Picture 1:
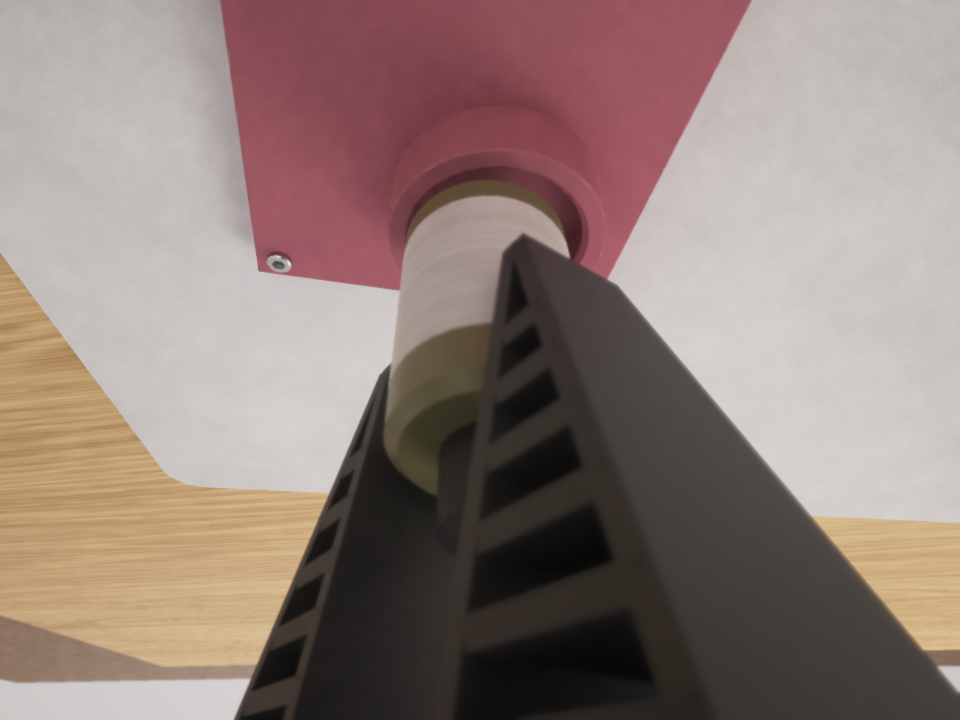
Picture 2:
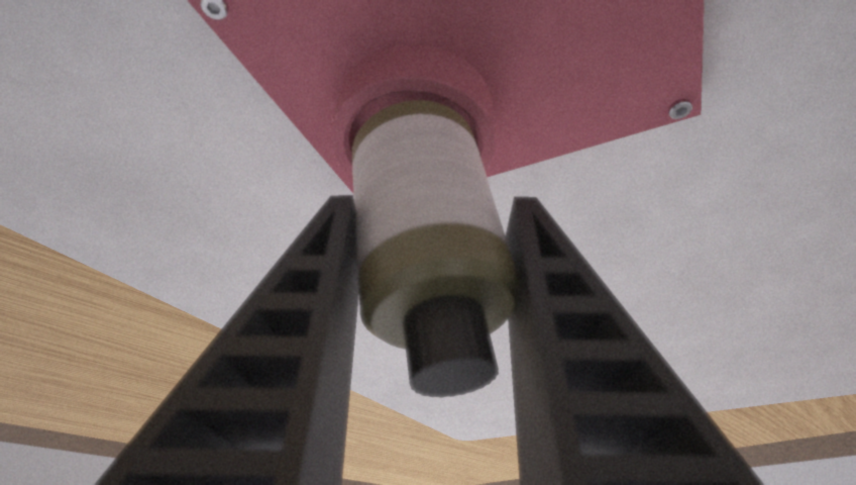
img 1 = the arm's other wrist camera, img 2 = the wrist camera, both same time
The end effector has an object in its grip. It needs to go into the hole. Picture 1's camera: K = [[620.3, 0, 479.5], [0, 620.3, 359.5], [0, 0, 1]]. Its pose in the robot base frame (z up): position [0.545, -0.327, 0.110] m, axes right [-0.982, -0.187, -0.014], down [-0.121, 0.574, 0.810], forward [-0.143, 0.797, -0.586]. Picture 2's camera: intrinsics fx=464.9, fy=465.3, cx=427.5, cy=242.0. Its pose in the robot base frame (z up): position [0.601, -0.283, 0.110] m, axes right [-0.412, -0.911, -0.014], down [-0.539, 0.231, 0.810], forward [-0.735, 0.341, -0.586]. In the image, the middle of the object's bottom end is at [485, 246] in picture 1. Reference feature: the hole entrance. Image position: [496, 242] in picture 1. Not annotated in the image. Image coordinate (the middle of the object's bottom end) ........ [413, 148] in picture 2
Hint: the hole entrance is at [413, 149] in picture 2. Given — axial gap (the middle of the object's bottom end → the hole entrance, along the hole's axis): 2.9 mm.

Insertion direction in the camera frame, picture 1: [0.01, -0.81, 0.59]
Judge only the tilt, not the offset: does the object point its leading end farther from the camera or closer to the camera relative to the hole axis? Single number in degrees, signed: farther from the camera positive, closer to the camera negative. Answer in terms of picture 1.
9
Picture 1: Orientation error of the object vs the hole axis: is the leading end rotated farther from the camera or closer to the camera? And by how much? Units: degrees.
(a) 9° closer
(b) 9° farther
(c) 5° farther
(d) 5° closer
b
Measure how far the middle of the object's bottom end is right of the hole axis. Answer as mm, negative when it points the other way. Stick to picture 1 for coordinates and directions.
-2.2
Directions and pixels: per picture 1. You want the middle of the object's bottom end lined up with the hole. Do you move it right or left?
Right
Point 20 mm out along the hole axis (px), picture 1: [497, 321]
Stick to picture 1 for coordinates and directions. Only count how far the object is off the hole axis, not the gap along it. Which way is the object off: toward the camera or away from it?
Toward the camera, 1.7 mm.
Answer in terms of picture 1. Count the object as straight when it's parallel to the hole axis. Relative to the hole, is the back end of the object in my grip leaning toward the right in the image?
Yes
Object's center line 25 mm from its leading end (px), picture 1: [489, 335]
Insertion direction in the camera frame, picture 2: [0.01, -0.81, 0.59]
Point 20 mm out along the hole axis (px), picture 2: [410, 208]
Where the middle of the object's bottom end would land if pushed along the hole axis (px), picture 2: [413, 140]
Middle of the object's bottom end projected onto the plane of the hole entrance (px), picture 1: [485, 236]
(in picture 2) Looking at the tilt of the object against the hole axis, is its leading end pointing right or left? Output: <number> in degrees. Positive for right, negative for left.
-8
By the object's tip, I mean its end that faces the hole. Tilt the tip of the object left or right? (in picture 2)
Right
